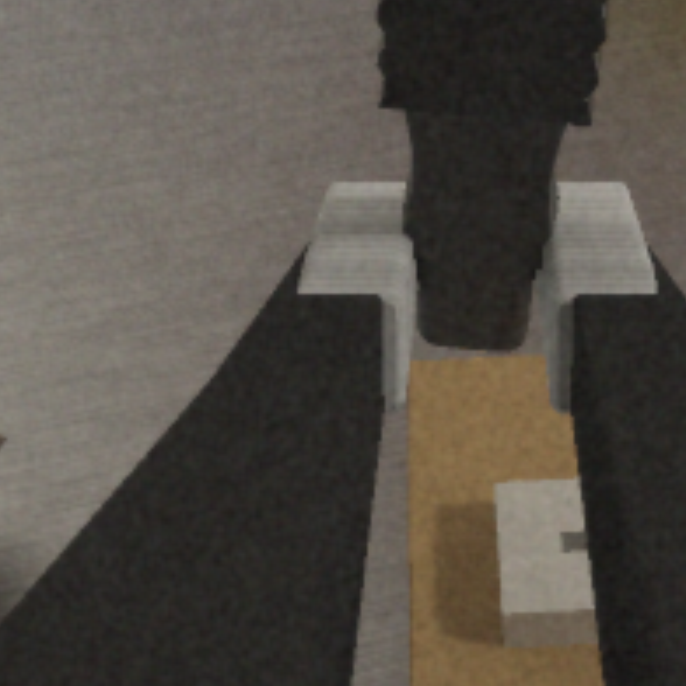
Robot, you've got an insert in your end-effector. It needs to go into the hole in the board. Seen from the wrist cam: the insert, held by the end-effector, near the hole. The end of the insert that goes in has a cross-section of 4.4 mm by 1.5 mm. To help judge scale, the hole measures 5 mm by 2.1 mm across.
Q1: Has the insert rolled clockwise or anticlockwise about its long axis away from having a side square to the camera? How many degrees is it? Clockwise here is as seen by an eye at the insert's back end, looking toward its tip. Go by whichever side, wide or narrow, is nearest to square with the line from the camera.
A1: Clockwise, 1 degree
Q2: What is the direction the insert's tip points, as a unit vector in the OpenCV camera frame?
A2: [-0.03, 0.62, 0.78]
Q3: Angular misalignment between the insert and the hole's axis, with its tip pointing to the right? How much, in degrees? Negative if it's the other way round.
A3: -4
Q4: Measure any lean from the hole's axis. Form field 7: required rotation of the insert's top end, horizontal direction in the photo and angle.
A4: Left, 4°
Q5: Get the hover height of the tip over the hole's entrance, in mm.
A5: 26 mm
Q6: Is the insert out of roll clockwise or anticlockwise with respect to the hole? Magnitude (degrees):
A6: Clockwise, 7 degrees
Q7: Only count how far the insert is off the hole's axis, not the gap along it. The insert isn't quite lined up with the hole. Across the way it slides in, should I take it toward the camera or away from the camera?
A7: toward
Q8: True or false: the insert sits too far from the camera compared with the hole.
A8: True
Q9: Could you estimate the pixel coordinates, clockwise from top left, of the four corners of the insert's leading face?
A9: (452, 335), (491, 339), (490, 351), (451, 348)
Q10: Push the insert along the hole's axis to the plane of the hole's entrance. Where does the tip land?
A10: (479, 528)
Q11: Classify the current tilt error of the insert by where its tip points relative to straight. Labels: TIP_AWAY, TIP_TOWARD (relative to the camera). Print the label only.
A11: TIP_AWAY
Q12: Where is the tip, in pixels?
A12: (471, 343)
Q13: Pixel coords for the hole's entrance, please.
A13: (588, 540)
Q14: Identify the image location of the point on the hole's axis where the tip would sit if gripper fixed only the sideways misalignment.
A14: (593, 355)
